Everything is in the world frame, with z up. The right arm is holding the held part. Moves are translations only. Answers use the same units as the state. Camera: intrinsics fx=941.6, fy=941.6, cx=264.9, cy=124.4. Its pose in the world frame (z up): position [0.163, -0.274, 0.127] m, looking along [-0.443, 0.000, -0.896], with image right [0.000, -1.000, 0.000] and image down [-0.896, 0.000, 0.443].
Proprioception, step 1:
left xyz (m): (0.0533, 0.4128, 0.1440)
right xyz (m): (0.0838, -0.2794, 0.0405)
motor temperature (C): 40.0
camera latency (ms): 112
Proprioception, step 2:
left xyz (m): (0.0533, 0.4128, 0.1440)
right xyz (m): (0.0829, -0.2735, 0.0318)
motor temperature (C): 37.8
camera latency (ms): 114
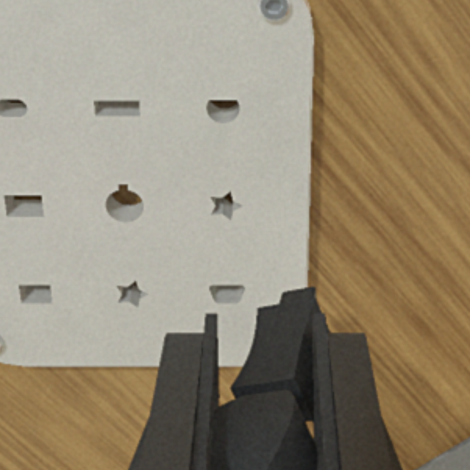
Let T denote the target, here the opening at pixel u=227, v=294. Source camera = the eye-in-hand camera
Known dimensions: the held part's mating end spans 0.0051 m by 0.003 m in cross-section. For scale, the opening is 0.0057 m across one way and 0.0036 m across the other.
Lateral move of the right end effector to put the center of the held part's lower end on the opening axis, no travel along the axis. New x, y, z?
(0.0720, -0.2624, 0.0318)
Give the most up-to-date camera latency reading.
114 ms
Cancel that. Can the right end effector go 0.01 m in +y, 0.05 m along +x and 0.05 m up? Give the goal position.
(0.1329, -0.2635, 0.0818)
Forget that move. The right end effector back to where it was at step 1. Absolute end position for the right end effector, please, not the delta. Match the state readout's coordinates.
(0.0838, -0.2794, 0.0405)
